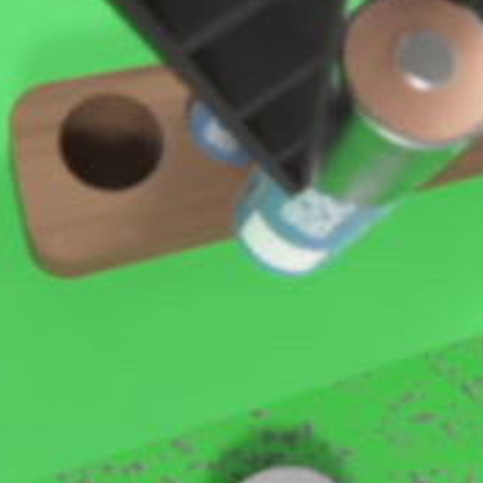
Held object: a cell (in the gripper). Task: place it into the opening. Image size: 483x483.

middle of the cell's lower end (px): x=286, y=221
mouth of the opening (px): x=112, y=141
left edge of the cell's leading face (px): x=231, y=218
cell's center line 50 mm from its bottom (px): x=369, y=124
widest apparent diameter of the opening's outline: 106 px
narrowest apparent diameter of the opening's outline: 98 px
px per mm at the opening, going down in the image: 4.4
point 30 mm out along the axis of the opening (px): x=126, y=94
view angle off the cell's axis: 20 degrees
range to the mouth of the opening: 19.9 cm
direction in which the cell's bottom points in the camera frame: [-0.25, 0.38, 0.89]
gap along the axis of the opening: 32.9 mm
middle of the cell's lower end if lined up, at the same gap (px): x=128, y=89
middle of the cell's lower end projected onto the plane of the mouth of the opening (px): x=246, y=253
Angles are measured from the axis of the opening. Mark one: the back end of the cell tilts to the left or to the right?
left
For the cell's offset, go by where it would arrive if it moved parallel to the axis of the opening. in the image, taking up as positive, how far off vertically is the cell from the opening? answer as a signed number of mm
-22.8 mm
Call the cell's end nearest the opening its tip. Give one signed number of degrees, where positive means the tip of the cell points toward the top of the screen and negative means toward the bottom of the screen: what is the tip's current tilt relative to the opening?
-3
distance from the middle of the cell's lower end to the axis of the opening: 38.3 mm
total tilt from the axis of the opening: 4 degrees
